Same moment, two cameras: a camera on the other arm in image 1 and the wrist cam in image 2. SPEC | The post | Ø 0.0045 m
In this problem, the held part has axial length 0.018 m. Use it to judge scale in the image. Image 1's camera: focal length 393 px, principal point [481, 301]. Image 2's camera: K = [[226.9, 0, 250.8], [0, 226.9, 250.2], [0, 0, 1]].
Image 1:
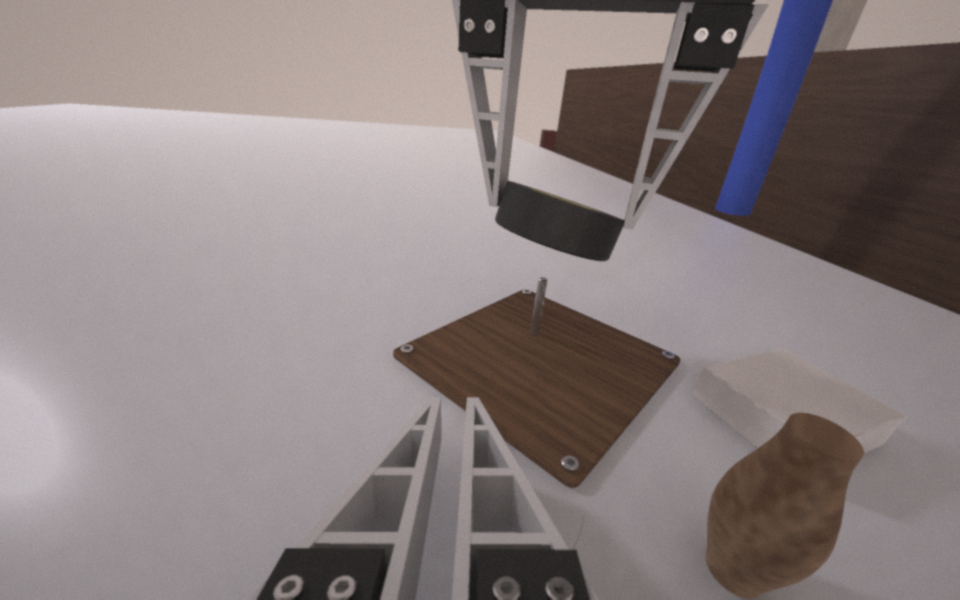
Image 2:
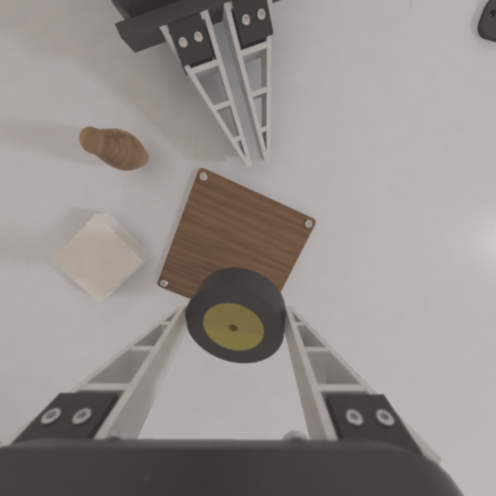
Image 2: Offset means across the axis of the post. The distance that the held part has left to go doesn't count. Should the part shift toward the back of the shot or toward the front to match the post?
Toward the front

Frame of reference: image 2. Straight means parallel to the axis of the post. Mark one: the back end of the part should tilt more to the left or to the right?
right

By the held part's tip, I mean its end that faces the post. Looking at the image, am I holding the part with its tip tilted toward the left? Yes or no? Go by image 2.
No

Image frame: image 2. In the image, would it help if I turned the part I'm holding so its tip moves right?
No

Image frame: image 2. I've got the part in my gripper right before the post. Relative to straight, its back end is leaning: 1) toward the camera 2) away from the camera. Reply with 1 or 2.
2
